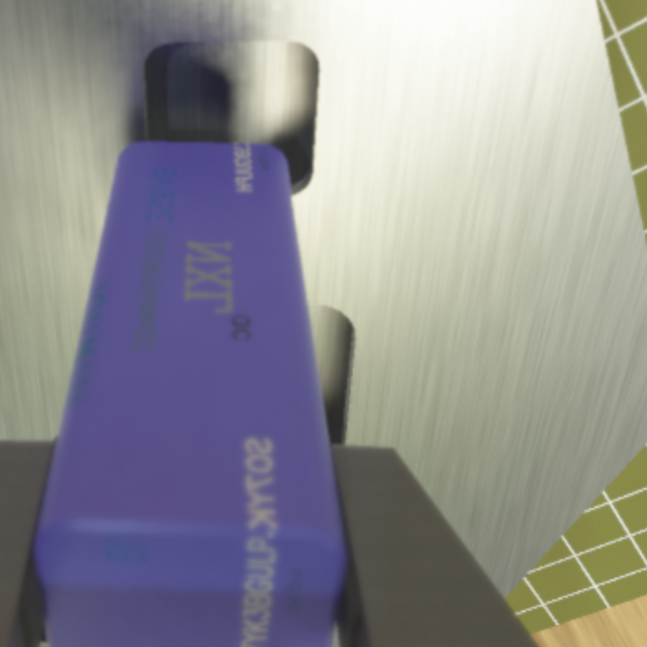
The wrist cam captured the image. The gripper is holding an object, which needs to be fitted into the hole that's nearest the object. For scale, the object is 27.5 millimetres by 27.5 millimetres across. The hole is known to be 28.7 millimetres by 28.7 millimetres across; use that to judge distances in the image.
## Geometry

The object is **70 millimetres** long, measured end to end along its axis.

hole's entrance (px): (230, 123)
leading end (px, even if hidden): (201, 213)
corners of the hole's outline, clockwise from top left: (141, 42), (322, 40), (312, 197), (148, 198)
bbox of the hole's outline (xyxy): [141, 40, 322, 198]
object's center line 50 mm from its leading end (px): (193, 452)
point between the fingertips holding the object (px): (191, 461)
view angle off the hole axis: 25.1 deg
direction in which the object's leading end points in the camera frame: [0.04, -0.50, 0.87]
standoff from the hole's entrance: 6.7 mm
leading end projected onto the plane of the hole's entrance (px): (201, 193)

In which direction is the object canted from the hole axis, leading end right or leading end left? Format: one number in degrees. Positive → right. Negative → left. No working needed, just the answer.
1.1

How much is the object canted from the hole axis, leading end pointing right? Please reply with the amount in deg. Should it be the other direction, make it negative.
1.1

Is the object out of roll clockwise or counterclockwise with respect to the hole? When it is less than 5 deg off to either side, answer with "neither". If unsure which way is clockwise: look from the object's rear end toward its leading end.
neither

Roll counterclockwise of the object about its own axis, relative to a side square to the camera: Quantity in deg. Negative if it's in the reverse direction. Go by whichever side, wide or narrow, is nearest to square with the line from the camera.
0.7

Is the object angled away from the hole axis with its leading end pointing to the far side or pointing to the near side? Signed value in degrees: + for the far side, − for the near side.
-1.9

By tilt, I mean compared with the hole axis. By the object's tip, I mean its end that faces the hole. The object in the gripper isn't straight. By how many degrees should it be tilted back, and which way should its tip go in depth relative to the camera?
1.9°, tip away from the camera

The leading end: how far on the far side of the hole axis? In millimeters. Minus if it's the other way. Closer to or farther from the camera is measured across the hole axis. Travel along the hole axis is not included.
13.2

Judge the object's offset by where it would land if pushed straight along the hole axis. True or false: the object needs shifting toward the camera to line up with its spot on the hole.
True
